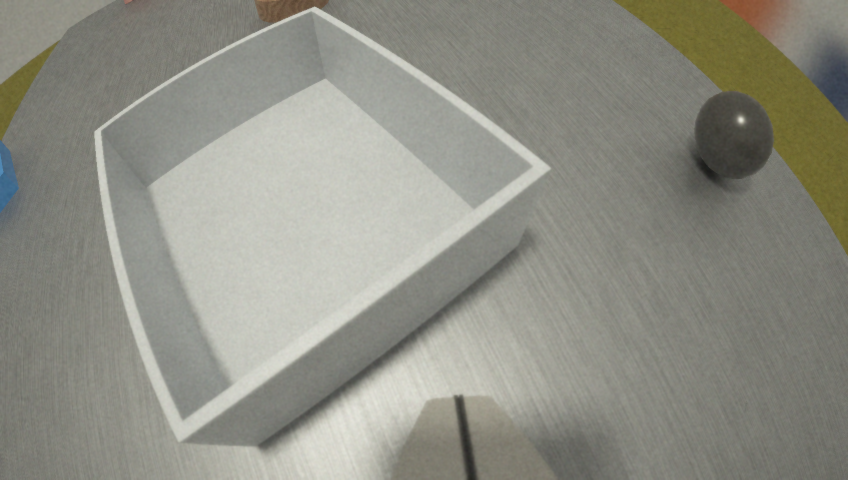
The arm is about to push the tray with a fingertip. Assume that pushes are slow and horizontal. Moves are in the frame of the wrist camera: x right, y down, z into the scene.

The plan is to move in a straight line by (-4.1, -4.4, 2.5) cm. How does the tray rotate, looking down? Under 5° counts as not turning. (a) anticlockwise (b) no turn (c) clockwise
b
